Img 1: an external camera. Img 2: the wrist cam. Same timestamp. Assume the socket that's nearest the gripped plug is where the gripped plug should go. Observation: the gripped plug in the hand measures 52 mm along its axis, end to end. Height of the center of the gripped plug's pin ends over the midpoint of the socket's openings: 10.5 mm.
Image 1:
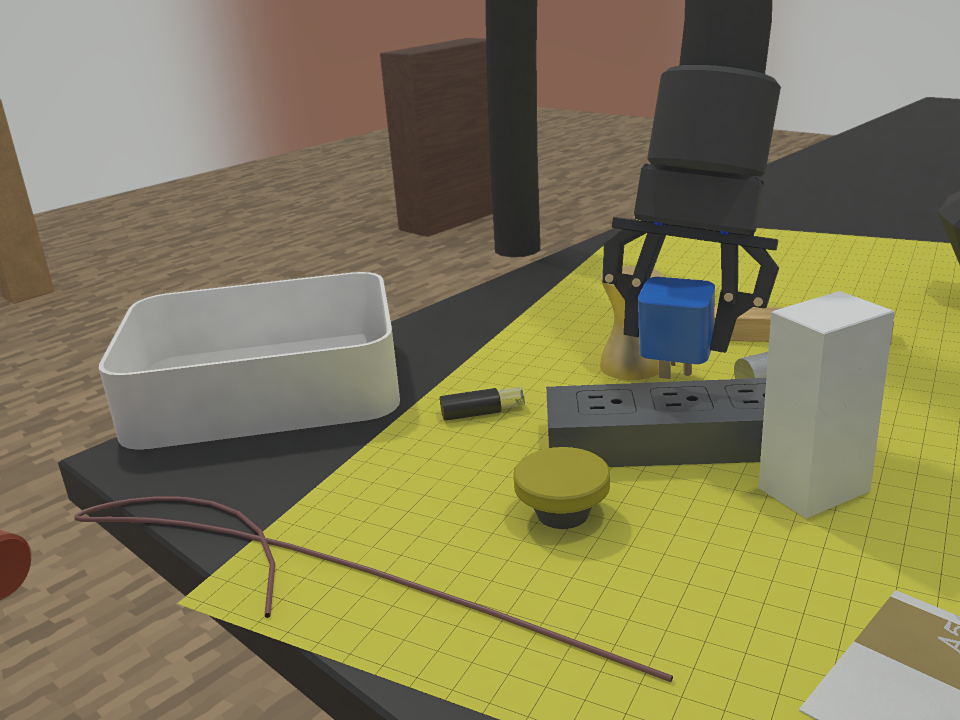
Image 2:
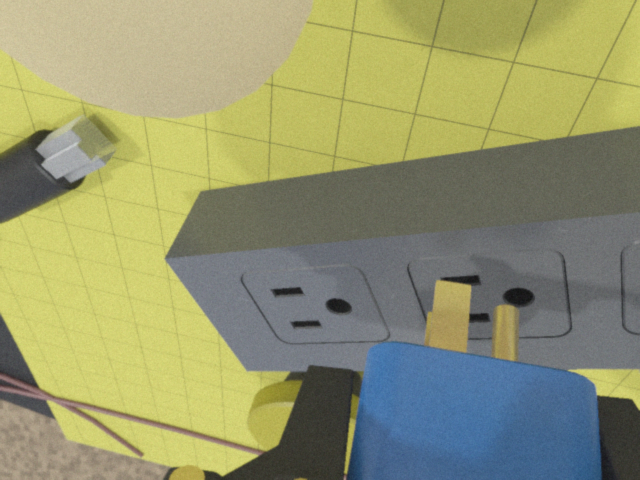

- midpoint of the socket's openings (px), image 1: (681, 398)
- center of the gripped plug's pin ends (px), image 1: (676, 372)
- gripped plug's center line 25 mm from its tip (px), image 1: (676, 335)
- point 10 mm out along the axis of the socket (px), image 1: (681, 382)
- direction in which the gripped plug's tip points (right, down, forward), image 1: [0.12, 0.82, 0.56]
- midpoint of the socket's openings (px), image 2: (490, 299)
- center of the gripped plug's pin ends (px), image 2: (475, 303)
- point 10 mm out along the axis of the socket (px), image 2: (489, 337)
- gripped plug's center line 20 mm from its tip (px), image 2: (468, 404)
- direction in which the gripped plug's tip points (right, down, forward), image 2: [0.20, -0.81, 0.55]
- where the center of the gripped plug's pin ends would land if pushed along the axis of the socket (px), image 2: (476, 264)
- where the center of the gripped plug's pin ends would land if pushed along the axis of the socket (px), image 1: (676, 389)
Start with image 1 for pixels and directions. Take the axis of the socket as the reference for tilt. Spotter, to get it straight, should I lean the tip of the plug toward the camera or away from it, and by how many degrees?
Toward the camera, 10°
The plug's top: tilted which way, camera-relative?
Toward the camera.
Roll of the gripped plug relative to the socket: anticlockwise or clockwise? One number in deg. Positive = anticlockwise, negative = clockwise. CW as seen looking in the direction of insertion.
-20
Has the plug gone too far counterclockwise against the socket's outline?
No
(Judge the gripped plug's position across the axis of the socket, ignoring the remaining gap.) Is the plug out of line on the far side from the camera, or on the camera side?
On the far side from the camera, 11 mm.
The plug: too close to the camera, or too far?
Too far
